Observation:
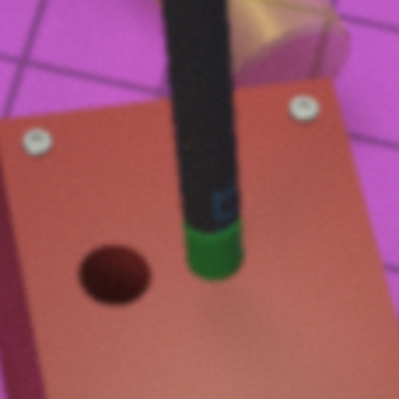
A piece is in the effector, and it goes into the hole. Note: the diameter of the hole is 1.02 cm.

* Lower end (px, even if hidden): [215, 261]
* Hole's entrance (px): [114, 275]
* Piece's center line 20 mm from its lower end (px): [208, 171]
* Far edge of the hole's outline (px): [118, 244]
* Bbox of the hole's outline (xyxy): [77, 244, 151, 306]
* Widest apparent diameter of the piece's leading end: 44 px
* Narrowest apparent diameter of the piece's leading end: 36 px
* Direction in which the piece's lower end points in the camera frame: [0.12, 0.45, 0.88]
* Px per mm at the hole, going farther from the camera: 6.1
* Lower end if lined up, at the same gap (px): [117, 245]
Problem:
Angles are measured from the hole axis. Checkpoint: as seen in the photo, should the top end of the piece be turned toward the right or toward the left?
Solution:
right
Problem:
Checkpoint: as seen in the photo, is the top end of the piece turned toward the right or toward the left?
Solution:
left
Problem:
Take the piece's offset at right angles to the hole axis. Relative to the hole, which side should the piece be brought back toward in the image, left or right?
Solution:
Left
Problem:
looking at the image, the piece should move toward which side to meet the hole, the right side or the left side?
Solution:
the left side
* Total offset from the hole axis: 0.0134 m
